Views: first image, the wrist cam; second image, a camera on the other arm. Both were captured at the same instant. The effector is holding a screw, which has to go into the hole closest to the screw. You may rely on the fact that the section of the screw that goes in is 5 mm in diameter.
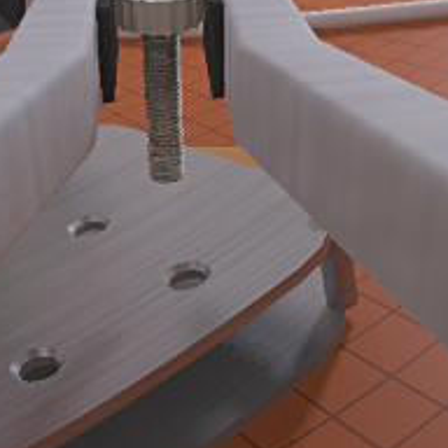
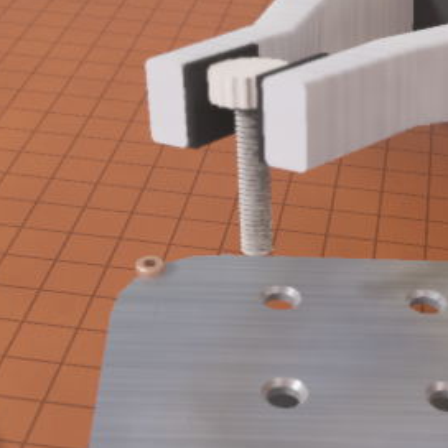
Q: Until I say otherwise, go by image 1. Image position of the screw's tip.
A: (166, 175)
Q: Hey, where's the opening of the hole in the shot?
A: (185, 275)
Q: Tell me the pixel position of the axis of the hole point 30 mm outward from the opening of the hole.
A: (136, 79)
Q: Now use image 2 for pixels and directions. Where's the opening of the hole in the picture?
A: (280, 297)
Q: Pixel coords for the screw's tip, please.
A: (257, 249)
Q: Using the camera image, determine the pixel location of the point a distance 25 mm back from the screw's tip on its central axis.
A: (250, 89)
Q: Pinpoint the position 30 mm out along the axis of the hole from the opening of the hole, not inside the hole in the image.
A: (290, 133)
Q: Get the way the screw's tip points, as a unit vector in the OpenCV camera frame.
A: [0.03, 0.90, 0.44]
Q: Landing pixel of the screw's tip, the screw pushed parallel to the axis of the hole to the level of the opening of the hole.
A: (254, 315)
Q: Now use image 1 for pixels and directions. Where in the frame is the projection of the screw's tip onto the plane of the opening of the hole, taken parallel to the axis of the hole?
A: (185, 249)
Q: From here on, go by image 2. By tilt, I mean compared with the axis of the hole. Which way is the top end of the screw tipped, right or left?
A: It's tipped left.
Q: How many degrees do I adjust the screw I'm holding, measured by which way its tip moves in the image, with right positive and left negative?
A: -5°
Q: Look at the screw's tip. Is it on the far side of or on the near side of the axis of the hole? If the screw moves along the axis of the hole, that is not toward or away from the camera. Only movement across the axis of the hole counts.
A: Near side
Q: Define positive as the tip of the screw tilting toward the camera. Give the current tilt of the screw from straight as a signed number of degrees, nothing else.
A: 10
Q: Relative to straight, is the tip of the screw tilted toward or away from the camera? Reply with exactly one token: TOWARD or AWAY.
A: TOWARD
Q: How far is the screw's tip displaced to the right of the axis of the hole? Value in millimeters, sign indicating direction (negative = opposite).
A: -4
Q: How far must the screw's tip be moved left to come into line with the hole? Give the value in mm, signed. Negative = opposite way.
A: -4
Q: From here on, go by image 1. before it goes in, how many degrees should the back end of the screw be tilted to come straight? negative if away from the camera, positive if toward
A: -7°
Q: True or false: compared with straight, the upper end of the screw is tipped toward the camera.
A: True
